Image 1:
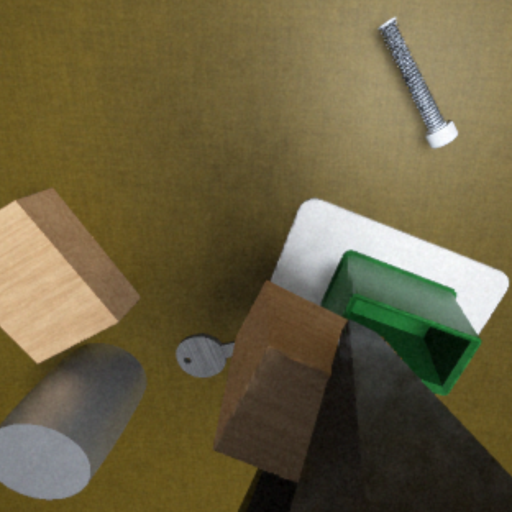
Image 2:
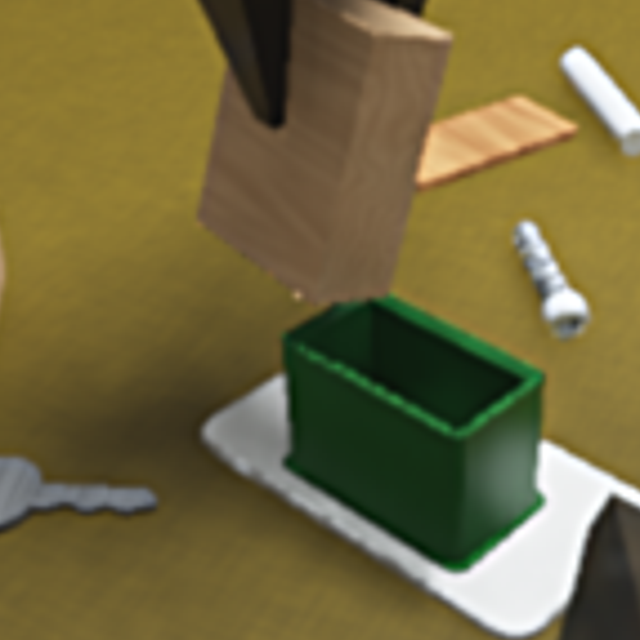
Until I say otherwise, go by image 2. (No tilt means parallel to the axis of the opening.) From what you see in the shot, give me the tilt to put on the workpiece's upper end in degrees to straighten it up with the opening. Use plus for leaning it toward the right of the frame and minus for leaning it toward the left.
-15°
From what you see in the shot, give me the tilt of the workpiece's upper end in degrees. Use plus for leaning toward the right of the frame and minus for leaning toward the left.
15°
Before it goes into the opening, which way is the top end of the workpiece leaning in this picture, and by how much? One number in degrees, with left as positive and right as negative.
-15°
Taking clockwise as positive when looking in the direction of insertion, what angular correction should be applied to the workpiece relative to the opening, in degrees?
-8°
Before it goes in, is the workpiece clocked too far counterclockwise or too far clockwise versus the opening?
clockwise
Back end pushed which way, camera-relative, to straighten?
Toward the camera.
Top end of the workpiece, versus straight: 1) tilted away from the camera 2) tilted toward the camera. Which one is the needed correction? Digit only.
2
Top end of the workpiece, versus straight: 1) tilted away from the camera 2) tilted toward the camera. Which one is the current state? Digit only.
1
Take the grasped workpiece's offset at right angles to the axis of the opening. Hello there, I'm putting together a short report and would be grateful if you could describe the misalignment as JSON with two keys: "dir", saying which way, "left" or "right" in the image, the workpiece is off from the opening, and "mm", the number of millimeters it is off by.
{"dir": "left", "mm": 27.2}
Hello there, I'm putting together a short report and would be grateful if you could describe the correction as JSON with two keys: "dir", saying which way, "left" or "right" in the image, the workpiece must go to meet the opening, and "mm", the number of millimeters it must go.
{"dir": "right", "mm": 27.2}
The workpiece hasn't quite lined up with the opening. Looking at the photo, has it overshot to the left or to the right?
It has overshot to the left.
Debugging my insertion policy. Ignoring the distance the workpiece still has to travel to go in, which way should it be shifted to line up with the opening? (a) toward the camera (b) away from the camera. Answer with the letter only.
a
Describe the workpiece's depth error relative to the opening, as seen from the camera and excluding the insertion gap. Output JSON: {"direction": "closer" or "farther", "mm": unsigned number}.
{"direction": "farther", "mm": 26.6}
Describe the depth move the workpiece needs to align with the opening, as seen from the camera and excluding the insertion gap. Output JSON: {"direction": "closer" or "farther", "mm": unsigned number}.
{"direction": "closer", "mm": 26.6}
